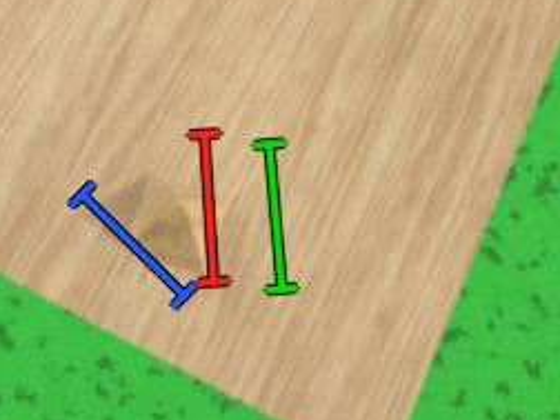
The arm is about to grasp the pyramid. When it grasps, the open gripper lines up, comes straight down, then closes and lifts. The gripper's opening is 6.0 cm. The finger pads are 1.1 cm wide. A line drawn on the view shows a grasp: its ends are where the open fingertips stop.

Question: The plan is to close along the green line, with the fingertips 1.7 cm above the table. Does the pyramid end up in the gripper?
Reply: No
